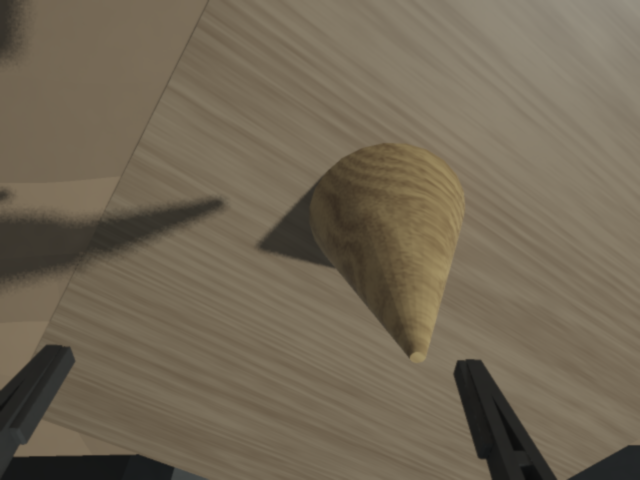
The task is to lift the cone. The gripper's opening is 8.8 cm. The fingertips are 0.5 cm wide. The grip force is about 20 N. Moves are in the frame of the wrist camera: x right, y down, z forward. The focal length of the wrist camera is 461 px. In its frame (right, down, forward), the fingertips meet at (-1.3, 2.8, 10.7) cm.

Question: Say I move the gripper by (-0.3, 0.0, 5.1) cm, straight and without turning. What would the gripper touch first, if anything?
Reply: The cone
